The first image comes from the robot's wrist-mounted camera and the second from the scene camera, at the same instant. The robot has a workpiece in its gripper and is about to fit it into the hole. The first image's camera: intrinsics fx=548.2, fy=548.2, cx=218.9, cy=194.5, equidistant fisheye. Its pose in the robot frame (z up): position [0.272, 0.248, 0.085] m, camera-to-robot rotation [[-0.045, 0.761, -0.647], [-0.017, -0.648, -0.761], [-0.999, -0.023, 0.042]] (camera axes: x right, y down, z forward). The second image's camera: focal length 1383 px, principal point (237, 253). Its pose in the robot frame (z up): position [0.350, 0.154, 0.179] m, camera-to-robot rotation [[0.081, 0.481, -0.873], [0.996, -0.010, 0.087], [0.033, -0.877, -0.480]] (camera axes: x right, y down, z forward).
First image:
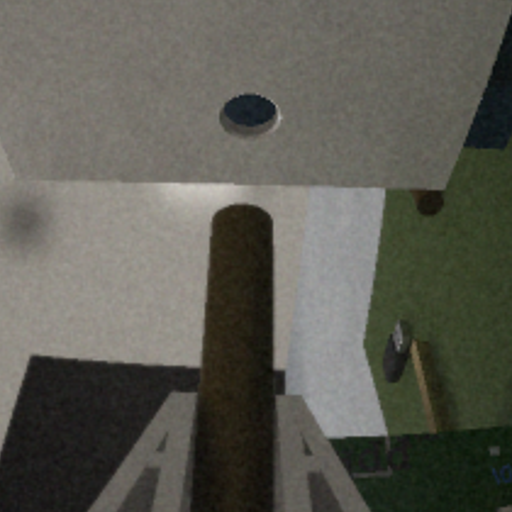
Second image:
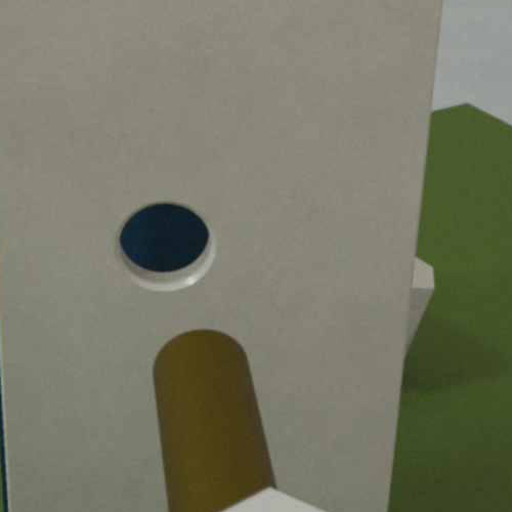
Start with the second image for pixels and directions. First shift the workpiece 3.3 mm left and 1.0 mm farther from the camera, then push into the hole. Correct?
Not yet. Tilt the workpiece's tail end 2.1° left, pivoting on its tip. Then make that move, and push it straight in.
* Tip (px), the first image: (242, 224)
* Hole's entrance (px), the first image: (250, 117)
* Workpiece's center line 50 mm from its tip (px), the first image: (232, 490)
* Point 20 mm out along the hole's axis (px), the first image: (249, 180)
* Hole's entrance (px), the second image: (165, 246)
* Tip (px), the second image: (200, 370)
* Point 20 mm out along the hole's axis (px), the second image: (170, 319)
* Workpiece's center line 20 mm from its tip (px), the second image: (217, 470)
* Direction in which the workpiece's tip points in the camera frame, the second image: [-0.12, -0.48, 0.87]
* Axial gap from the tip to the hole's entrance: 34.2 mm
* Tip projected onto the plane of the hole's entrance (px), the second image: (187, 238)
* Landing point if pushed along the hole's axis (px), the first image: (244, 107)
